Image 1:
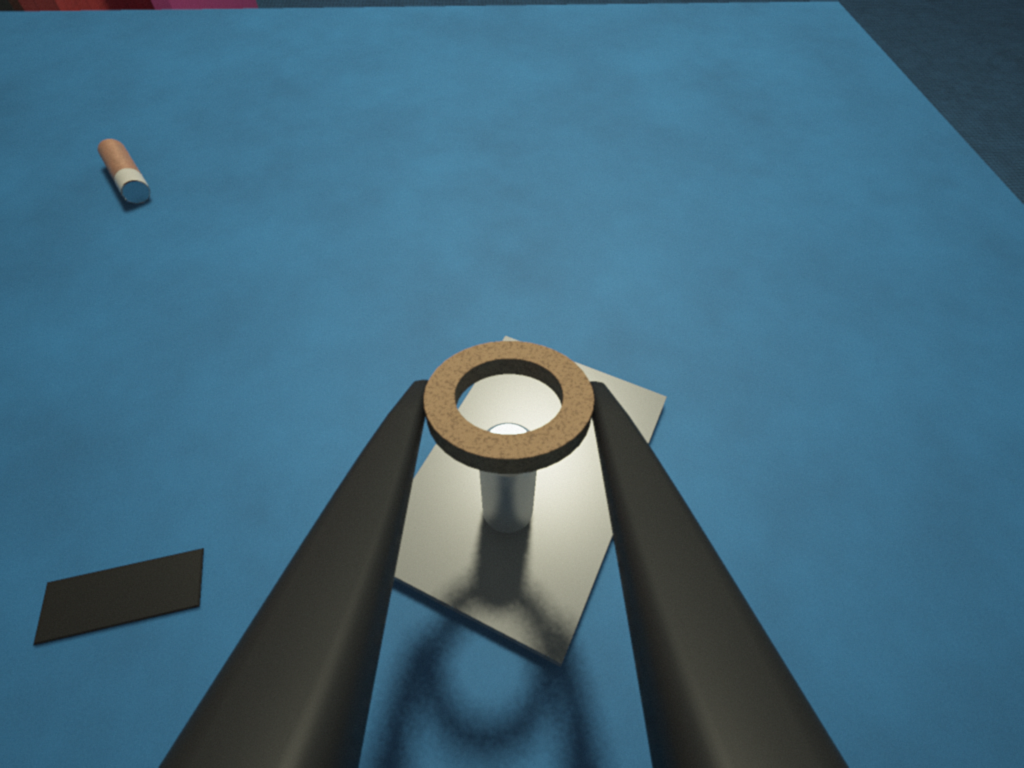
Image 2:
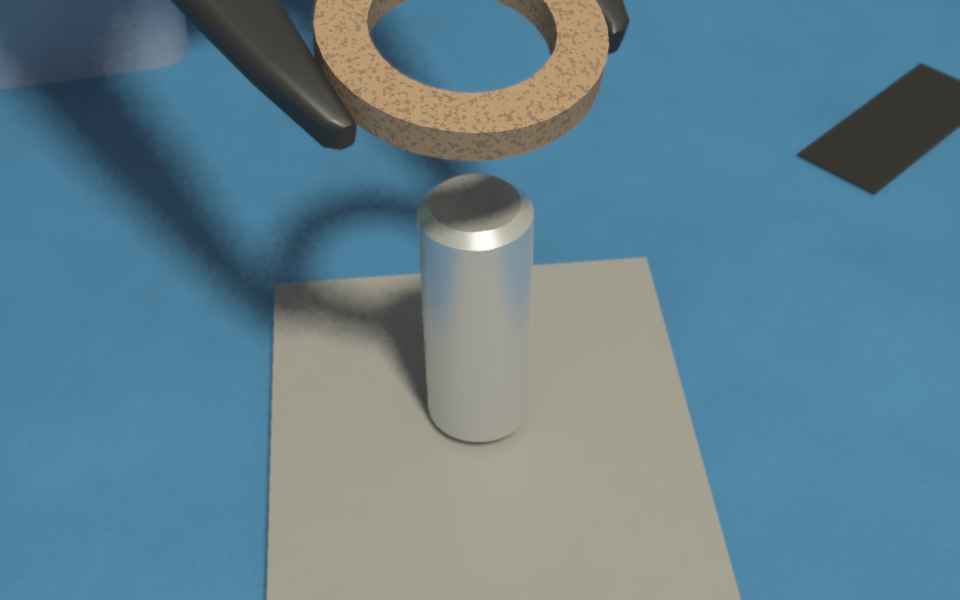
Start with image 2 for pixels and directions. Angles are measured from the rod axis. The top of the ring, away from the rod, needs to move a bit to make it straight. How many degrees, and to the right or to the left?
6° to the left
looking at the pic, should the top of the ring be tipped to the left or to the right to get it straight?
left
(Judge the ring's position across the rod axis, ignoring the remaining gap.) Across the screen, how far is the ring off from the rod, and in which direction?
1.9 mm to the left
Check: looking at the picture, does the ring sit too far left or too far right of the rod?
Too far left
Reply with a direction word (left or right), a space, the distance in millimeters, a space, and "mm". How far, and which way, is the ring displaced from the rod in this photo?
left 1.9 mm
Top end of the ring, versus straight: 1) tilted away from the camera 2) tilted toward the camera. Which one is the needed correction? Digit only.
1
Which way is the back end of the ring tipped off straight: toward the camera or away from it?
The back end is tipped toward the camera.
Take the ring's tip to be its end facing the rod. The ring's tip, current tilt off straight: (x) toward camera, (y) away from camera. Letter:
y
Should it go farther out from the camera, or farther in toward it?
Farther in toward the camera, 3.1 mm.
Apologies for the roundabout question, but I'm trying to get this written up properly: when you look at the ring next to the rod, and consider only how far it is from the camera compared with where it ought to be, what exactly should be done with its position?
Move it closer to the camera
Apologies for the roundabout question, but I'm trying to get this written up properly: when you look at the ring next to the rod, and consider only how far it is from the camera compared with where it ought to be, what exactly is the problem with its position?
It's too far from the camera
